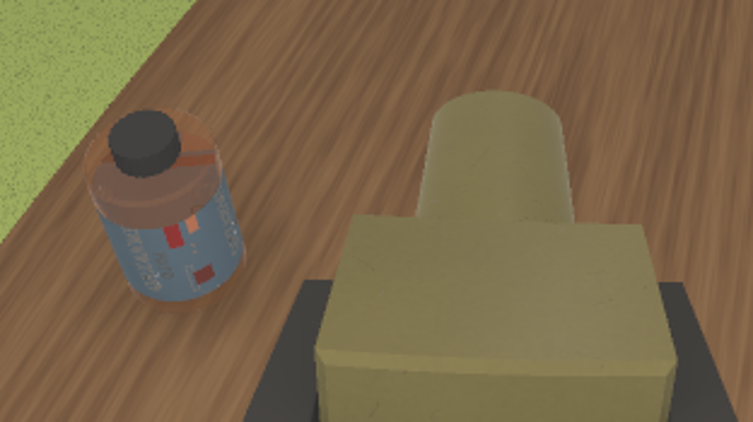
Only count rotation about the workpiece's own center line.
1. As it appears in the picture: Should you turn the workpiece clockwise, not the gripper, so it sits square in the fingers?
No
